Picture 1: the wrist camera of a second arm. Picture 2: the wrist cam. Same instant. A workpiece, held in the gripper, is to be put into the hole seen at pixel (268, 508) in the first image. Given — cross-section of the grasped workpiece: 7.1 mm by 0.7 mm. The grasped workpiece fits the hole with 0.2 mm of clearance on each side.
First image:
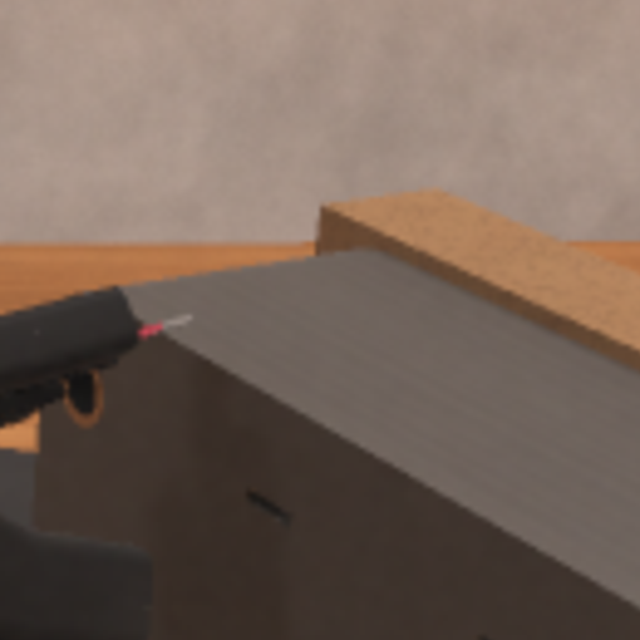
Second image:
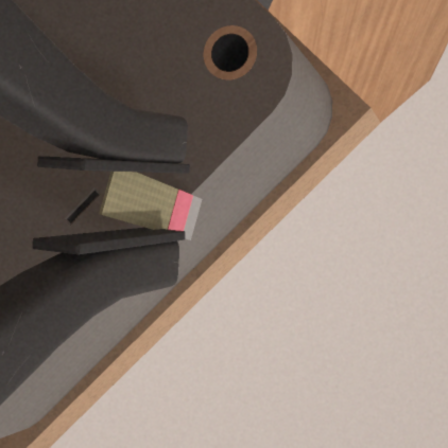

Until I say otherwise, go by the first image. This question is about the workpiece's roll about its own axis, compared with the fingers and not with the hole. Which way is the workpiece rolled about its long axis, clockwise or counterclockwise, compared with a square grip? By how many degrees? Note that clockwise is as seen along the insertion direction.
clockwise, 9°
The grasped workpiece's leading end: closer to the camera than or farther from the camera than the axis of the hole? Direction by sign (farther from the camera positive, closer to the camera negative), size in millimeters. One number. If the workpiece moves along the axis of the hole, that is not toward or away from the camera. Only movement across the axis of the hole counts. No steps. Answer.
4
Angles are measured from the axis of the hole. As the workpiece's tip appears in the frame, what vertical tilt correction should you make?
Tip tilted down
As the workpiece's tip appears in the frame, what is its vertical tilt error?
Tip tilted up
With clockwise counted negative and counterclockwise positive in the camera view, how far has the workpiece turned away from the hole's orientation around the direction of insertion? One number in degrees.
+31°
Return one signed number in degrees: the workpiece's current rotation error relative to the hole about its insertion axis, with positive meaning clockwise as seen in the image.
-31
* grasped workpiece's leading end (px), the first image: x=175, y=323
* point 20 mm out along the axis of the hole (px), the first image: x=122, y=542
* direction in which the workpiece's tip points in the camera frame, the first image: [0.83, -0.32, 0.46]
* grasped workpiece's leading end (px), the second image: x=194, y=219
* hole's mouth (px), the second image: x=82, y=206
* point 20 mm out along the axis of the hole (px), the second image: x=29, y=199
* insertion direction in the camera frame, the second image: [0.33, 0.09, 0.94]
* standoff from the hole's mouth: 5 mm
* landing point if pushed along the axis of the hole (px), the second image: x=202, y=220
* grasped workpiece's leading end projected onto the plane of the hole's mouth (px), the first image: x=208, y=318
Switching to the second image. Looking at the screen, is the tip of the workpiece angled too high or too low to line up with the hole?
Too low
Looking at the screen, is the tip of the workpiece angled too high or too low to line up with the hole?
Too low
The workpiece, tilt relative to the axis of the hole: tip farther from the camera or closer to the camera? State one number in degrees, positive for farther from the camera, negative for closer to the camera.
-5
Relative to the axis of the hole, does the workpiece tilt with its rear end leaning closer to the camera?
no
